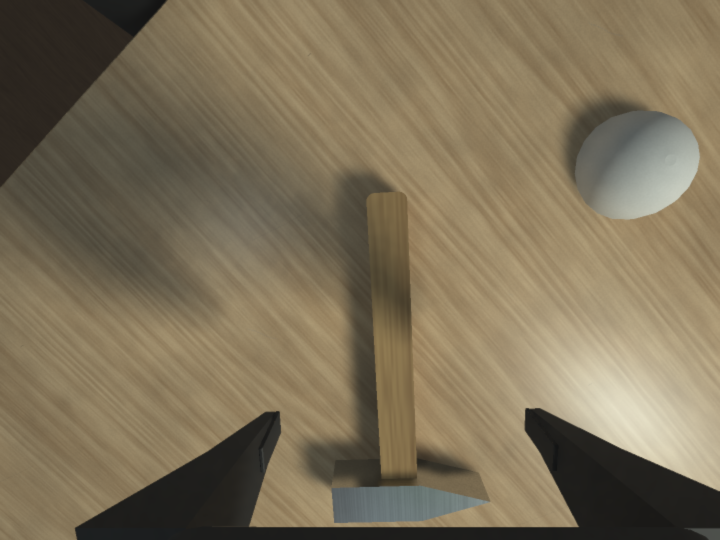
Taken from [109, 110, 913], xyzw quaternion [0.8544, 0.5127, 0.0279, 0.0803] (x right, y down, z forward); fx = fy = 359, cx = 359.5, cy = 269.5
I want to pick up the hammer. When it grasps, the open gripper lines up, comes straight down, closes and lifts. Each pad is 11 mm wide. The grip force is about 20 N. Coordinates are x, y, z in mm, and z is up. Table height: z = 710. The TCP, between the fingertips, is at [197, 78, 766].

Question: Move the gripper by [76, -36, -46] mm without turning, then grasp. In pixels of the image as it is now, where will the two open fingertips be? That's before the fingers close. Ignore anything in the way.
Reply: [311, 503] and [489, 502]

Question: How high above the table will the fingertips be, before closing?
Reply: 10 mm

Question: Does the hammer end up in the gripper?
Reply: No

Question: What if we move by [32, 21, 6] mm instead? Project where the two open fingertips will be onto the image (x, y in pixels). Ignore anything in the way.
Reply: [355, 468] and [607, 467]

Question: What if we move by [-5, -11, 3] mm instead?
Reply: [252, 425] and [499, 423]

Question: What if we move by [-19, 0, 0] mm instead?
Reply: [259, 386] and [506, 382]

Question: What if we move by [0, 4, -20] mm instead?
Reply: [297, 394] and [514, 391]
